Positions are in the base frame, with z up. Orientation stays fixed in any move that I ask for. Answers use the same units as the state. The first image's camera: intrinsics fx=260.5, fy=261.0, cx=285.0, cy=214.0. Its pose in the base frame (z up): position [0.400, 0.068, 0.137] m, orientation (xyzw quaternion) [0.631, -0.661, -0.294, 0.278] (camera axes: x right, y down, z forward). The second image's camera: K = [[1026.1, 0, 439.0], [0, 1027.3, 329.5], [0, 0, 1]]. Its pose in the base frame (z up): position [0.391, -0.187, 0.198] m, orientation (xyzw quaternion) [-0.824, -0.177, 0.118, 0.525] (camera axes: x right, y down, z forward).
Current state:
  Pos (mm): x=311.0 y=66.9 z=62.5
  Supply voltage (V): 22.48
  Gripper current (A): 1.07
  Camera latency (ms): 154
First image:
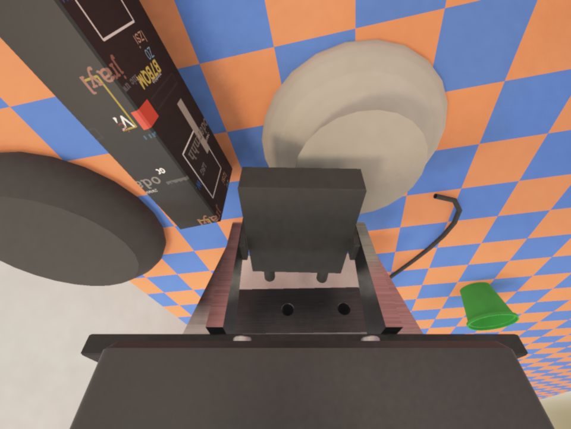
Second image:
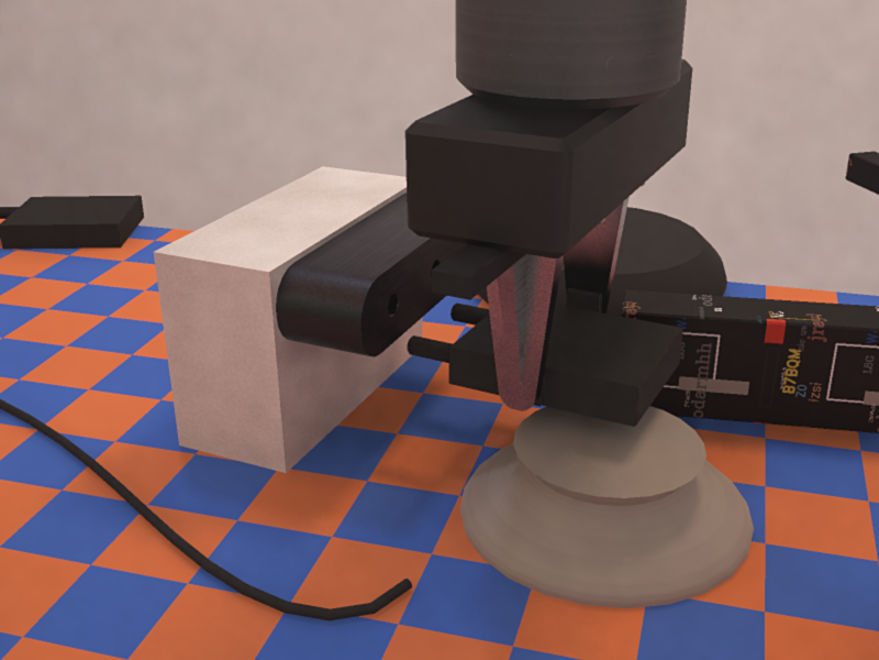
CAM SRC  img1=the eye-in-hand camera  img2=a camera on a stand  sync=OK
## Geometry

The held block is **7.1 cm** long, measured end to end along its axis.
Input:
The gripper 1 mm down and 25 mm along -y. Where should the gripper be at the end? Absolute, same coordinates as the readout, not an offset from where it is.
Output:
x=311.0 y=41.9 z=61.5

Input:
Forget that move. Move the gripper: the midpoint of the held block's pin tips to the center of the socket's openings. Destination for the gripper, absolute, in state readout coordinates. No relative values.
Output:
x=310.1 y=57.2 z=79.4

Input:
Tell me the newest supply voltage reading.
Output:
22.48 V
